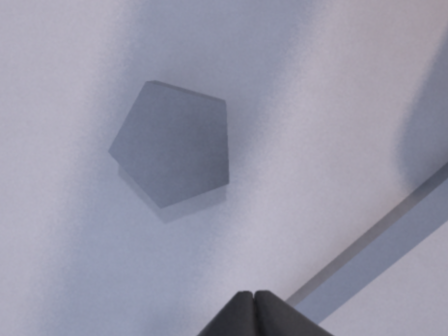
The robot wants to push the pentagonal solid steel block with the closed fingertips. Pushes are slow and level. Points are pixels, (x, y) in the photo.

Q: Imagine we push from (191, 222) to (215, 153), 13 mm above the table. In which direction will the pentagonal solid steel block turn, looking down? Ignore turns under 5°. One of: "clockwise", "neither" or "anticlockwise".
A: anticlockwise
